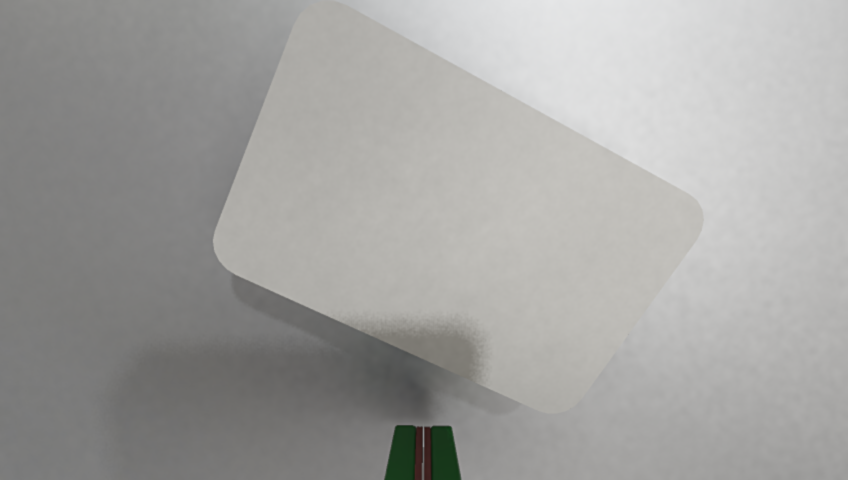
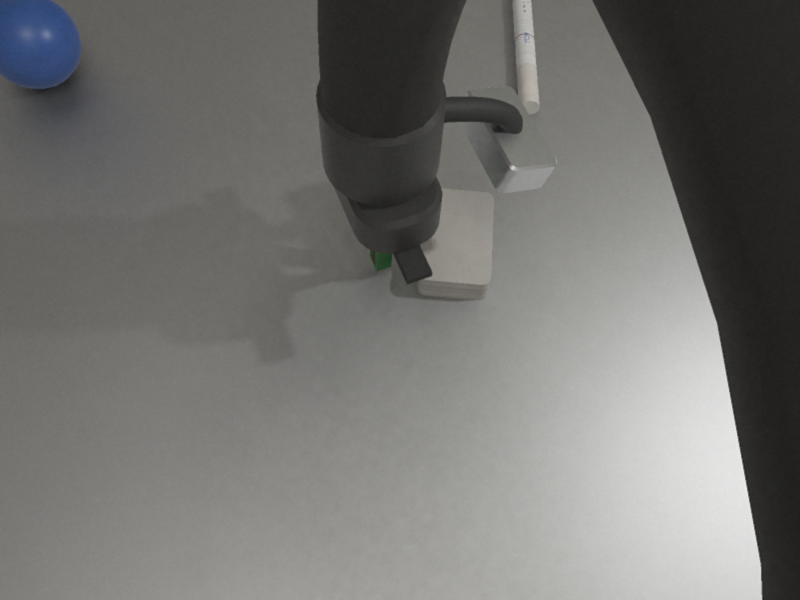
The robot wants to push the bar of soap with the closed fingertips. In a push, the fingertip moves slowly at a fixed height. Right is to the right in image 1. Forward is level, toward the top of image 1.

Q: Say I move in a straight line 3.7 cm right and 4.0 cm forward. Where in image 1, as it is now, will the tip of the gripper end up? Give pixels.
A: (600, 291)

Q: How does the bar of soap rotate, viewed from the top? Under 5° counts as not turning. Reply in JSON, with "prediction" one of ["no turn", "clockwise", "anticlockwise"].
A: {"prediction": "anticlockwise"}

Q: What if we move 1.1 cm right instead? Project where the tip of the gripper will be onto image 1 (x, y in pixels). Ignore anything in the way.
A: (467, 445)
